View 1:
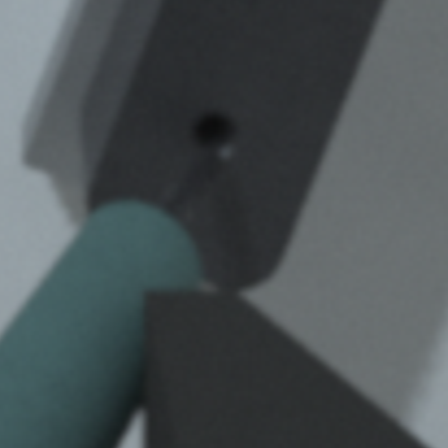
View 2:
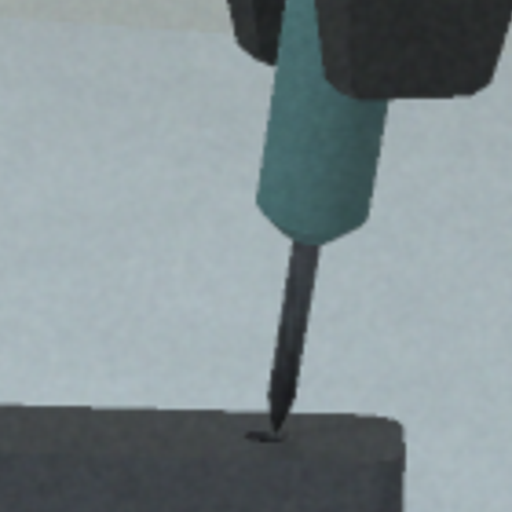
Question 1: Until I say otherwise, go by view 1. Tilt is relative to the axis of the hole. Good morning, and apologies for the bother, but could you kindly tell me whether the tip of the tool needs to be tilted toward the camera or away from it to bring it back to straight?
Toward
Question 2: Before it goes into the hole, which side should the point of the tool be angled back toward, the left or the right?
It should be angled back toward the left.
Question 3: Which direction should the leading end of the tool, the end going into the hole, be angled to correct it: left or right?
left
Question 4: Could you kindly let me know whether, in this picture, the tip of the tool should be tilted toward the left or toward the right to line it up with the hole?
The tip should be tilted toward the left.
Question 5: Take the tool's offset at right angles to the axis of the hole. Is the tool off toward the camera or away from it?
away
